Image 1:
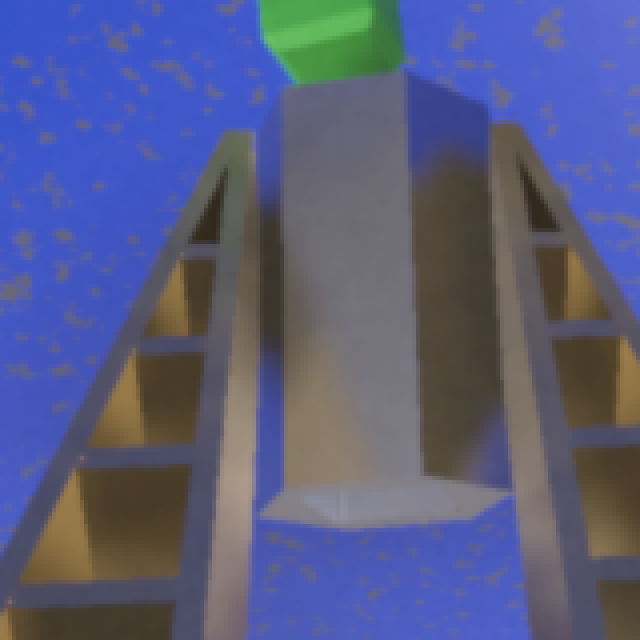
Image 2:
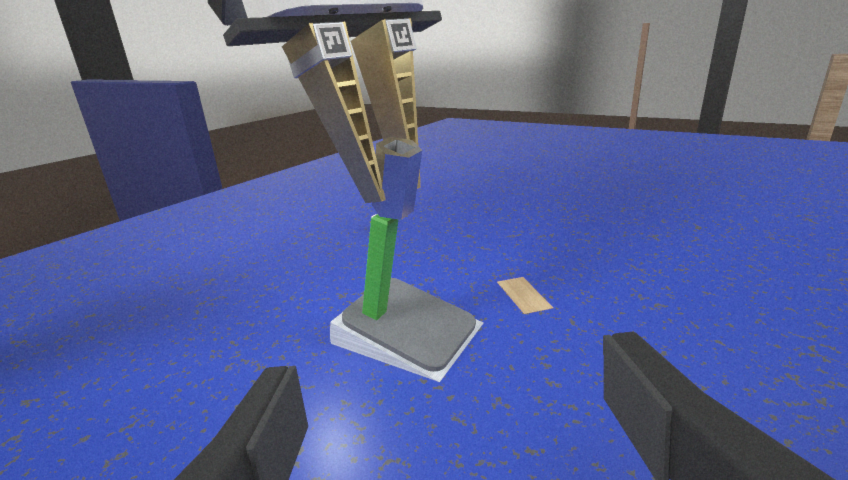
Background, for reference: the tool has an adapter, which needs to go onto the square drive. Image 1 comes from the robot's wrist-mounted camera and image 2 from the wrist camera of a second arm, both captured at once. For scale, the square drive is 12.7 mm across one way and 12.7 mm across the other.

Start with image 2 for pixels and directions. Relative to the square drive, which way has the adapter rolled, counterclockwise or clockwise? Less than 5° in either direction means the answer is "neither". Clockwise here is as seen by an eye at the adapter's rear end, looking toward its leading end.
neither
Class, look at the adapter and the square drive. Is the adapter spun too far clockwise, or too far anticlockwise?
clockwise
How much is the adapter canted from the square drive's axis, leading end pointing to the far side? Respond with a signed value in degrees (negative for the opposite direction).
6
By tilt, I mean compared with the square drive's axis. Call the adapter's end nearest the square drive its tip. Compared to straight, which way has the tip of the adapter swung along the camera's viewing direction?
Away from the camera
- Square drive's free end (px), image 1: (337, 61)
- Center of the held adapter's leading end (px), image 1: (370, 119)
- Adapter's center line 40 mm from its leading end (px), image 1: (382, 497)
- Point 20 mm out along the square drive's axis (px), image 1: (357, 231)
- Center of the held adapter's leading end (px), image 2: (392, 208)
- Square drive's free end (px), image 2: (385, 216)
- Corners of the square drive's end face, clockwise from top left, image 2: (373, 216), (383, 210), (397, 216), (387, 222)
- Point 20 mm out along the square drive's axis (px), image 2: (388, 186)
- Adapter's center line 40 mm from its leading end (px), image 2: (399, 147)
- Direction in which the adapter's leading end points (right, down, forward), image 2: [-0.13, 0.79, 0.60]
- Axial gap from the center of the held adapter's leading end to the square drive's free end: 5.9 mm
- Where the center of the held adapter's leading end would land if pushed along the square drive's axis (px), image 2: (391, 216)
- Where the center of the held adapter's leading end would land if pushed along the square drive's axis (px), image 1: (364, 71)
